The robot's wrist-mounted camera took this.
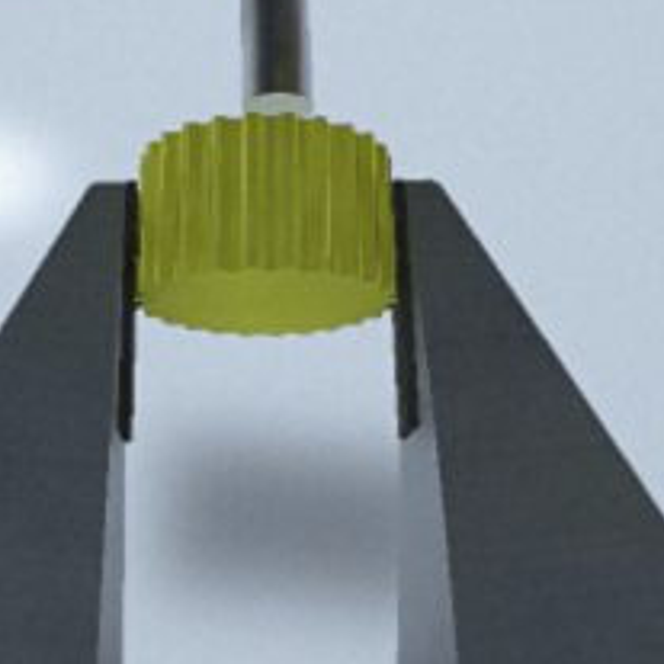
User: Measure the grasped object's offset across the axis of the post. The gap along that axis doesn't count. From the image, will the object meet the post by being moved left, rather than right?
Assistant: No
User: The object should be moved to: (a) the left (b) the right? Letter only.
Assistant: b
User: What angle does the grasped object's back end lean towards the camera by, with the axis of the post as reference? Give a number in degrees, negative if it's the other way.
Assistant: -1
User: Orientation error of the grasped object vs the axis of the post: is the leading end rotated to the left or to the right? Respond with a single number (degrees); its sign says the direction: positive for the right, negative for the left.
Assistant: 1
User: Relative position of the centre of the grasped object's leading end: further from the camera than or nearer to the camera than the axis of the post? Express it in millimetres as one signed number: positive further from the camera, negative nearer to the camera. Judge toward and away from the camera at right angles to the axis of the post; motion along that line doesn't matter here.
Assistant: -0.8
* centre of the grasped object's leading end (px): (265, 164)
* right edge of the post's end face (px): (313, 108)
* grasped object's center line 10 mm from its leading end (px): (265, 262)
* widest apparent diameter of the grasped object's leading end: 230 px
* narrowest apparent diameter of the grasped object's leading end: 88 px
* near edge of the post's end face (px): (277, 93)
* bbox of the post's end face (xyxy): [242, 93, 313, 124]
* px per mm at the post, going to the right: 10.0
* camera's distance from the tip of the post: 11.4 cm
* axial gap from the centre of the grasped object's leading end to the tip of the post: 6.2 mm
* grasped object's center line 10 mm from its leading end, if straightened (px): (267, 262)
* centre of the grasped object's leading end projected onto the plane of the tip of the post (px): (264, 106)
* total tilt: 1°
